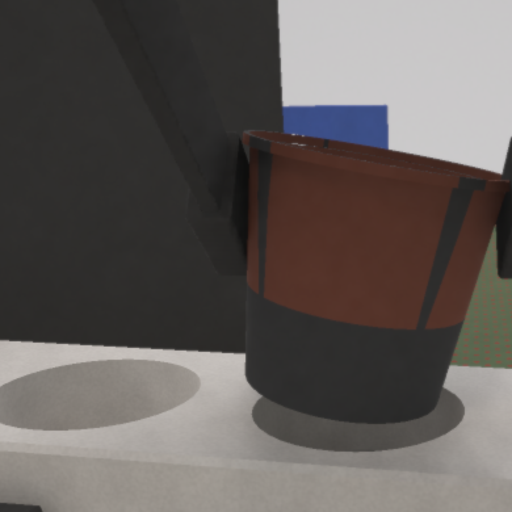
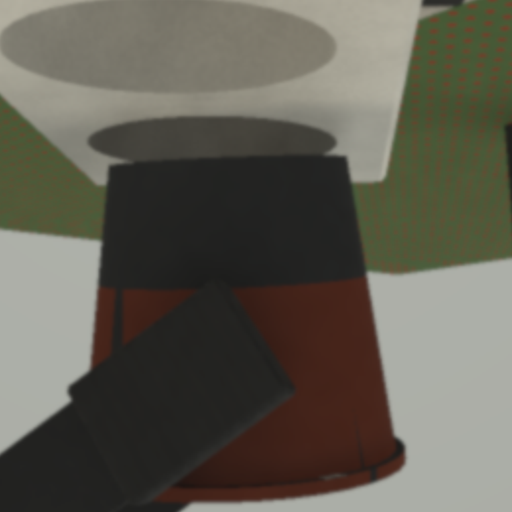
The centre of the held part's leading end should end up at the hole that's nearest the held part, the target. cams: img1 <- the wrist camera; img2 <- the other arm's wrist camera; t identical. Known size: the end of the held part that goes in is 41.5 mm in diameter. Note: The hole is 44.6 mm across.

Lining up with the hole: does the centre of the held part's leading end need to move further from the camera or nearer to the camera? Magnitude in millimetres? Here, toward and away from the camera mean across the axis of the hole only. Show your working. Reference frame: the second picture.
The second picture: leading end at [227, 161], hole at [212, 144]
The first picture: leading end at [342, 383], hole at [359, 407]
Let g be the gap along the axis, d the offset away from the second picture's camera, and s the offset to the right in the second picture
s ≈ 2.7 mm
In the second picture it looks 2.9 mm out along the axis: 0.98 g + 0.21 d = 2.9
In the first picture it looks -3.5 mm across the axis (right is positive): 0.96 d + 0.29 s = -3.5
Solving: g = 3.9 mm, d = -4.5 mm
Final answer: Further, 4.5 mm

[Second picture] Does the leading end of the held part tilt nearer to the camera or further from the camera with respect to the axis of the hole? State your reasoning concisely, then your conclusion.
If it were straight, the held part would be seen about 79° from end-on
It's seen about 88° from end-on
Its back end leans 88 - 79 = 9° further from the camera, so its leading end points nearer to the camera
Final answer: Nearer

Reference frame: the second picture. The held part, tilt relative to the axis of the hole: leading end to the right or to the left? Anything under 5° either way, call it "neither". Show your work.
Leading end at [227, 161]
30 mm back along its center line: [234, 340]
If it were straight, that would be at [227, 341]
The difference has a component of 7.4 px to the right
At about 5.98 px/mm, that's 7.4 / 5.98 = 1.2 mm
Its back end leans asin(1.2 / 30) = 2° that way, so its leading end points to the left
Final answer: neither
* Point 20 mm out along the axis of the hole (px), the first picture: [359, 315]
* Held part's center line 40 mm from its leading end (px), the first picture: [373, 200]
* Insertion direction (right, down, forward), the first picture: [-0.01, 0.98, 0.21]
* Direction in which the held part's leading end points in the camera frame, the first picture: [-0.18, 0.96, 0.21]
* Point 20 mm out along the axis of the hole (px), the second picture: [211, 258]
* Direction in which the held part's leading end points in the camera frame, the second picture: [-0.04, -0.98, 0.19]
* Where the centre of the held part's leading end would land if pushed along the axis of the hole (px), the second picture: [227, 139]
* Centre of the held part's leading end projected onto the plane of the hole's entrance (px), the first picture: [342, 400]
